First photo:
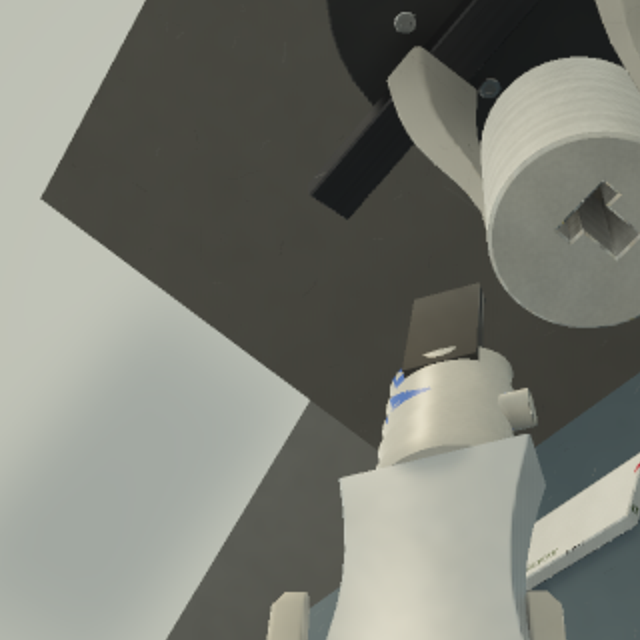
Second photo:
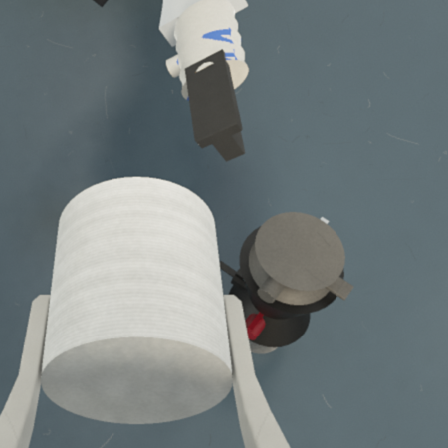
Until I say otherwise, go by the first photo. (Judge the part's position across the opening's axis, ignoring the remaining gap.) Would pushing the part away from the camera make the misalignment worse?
Yes

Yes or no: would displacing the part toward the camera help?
Yes

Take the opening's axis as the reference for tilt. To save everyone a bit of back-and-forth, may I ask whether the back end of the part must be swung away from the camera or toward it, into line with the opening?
Away

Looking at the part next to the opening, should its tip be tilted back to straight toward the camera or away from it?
Its tip should be tilted back toward the camera.

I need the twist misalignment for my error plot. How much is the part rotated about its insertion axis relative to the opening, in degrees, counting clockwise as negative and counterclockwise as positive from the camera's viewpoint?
-33°

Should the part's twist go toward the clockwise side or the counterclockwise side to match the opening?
counterclockwise

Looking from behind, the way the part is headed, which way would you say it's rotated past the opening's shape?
Clockwise.

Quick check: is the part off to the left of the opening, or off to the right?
It's off to the left.

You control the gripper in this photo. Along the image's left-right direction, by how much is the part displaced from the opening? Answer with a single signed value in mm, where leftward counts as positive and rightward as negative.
+22.8 mm

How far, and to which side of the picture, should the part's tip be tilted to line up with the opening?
2° to the left
